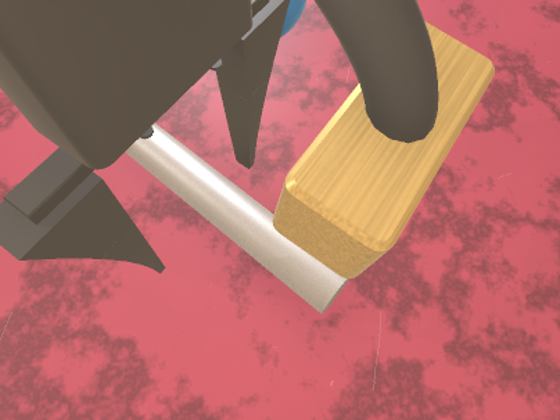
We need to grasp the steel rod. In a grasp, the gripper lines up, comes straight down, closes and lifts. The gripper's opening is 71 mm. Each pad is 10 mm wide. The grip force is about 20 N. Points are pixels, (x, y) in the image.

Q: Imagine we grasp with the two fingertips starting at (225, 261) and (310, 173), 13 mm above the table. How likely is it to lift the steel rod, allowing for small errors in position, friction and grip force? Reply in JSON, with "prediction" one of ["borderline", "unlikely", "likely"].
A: {"prediction": "borderline"}
